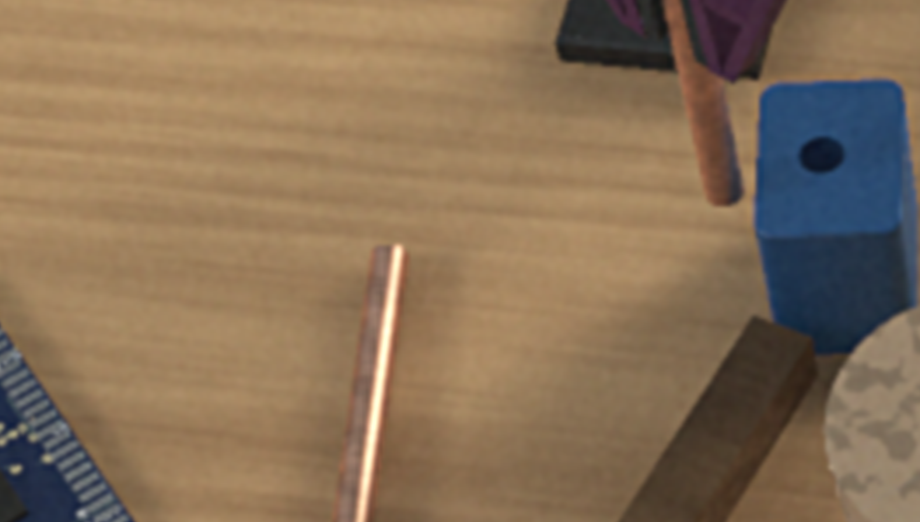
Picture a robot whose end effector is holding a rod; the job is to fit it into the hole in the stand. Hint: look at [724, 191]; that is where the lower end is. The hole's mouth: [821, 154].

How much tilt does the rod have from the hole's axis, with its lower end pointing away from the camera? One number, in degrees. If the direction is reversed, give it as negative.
0

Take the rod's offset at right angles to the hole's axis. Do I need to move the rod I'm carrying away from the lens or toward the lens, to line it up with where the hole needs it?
I need to move it away from the lens.

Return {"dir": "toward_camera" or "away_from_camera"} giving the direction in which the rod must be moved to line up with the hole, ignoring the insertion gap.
{"dir": "away_from_camera"}

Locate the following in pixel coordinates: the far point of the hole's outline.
[818, 137]

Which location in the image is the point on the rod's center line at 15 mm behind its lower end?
[708, 114]

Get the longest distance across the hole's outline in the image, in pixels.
47

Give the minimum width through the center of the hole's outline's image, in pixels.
36

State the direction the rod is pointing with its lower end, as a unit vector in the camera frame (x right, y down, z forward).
[0.04, 0.56, 0.83]

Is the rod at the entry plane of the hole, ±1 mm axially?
Yes

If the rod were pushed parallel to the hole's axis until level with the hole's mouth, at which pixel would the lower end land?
[724, 192]

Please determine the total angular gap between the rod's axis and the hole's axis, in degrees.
0
